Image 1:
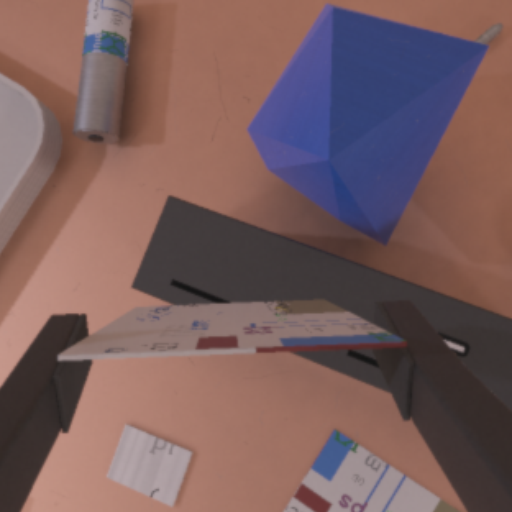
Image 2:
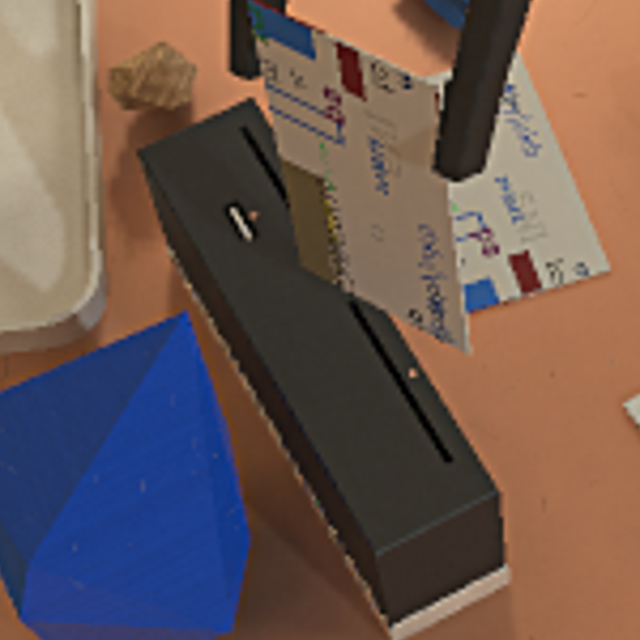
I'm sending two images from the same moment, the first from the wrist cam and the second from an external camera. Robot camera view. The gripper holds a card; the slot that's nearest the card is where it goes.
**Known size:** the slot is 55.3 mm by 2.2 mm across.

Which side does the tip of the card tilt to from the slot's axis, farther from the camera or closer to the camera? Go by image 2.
closer

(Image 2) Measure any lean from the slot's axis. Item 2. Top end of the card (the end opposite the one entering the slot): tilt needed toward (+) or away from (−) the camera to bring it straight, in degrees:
14°

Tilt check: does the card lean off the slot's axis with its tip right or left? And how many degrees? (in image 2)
0°

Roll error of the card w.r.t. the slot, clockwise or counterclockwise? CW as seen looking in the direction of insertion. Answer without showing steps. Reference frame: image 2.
counterclockwise

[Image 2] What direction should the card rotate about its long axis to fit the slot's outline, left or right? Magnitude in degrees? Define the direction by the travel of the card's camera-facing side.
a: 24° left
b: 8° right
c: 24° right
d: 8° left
a
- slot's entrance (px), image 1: [243, 310]
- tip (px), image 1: [230, 304]
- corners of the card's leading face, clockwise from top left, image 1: [140, 306], [319, 299], [319, 302], [141, 309]
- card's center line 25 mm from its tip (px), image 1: [230, 313]
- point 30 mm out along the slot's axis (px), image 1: [227, 303]
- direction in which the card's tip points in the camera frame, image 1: [0.02, 0.00, 1.00]
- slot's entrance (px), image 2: [399, 380]
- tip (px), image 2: [385, 309]
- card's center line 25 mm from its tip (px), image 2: [373, 238]
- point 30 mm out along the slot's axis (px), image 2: [390, 325]
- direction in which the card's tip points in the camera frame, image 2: [0.04, 0.65, 0.76]
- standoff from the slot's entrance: 35 mm
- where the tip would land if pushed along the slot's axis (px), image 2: [395, 374]
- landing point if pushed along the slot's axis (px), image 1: [248, 312]

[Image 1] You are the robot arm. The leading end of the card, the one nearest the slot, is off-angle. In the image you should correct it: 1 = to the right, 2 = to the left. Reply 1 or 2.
1

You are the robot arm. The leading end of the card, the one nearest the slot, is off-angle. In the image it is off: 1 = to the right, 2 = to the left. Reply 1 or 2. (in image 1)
2

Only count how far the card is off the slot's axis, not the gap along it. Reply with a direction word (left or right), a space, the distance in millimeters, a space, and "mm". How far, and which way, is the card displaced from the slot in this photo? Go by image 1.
right 2 mm
